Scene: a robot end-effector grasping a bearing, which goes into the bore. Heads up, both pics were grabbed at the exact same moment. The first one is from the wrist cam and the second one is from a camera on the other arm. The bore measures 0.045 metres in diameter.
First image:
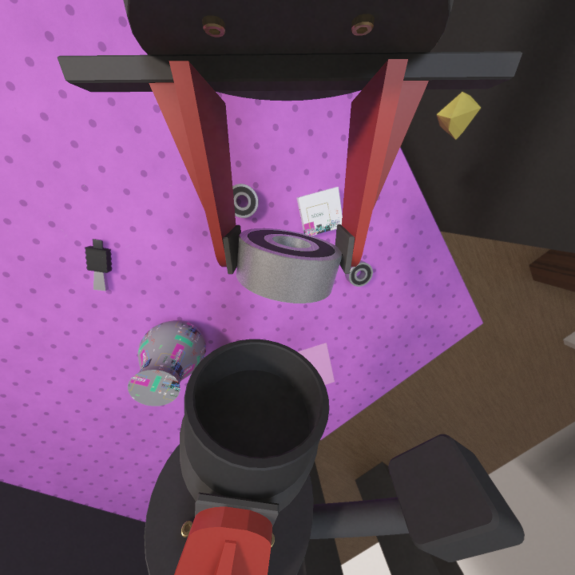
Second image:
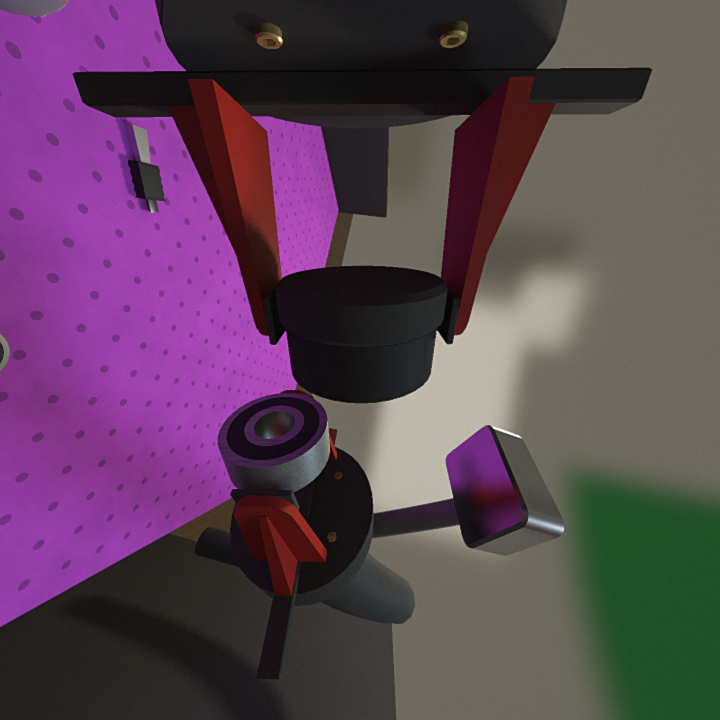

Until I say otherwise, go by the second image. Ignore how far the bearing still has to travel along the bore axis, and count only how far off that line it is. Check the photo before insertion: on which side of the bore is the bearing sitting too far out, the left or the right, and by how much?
The left, 36.0 mm
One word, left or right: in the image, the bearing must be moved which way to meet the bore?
right
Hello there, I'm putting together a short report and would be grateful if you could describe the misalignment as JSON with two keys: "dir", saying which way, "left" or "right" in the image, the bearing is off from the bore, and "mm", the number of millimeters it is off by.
{"dir": "left", "mm": 36.0}
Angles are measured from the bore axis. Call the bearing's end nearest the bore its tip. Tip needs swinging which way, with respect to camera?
Away from the camera.
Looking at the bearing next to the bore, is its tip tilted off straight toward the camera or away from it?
Its tip is tilted off toward the camera.
